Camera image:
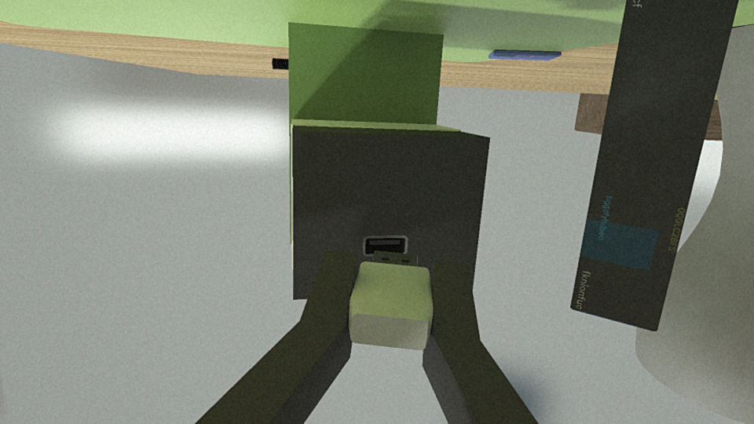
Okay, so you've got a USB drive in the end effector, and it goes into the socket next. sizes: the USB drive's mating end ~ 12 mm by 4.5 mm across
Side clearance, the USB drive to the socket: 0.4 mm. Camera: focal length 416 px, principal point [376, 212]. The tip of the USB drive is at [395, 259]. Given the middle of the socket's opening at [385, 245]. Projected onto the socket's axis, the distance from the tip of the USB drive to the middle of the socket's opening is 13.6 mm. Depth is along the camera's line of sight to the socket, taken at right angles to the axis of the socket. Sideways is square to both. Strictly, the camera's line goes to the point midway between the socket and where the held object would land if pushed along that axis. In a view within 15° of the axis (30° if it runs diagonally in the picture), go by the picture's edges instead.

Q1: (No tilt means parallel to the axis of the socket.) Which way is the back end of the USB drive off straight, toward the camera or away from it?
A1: Toward the camera, by 8°.
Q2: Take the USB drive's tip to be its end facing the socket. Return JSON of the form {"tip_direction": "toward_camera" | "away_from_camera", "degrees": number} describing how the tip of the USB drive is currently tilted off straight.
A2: {"tip_direction": "away_from_camera", "degrees": 8}
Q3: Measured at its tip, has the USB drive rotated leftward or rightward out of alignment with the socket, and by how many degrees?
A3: Rightward, 13°
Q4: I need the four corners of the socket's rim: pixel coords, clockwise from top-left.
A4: [365, 238], [405, 237], [404, 253], [364, 254]
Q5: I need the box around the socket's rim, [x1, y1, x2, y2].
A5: [364, 237, 405, 254]
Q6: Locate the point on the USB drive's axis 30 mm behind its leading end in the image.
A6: [390, 313]
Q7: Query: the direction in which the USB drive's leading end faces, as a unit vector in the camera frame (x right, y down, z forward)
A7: [0.08, -0.27, 0.96]
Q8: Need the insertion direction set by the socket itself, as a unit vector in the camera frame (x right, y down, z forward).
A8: [-0.19, -0.26, 0.95]
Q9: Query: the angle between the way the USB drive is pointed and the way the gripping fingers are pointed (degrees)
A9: 38°
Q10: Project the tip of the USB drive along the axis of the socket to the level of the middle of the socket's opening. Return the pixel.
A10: [385, 243]
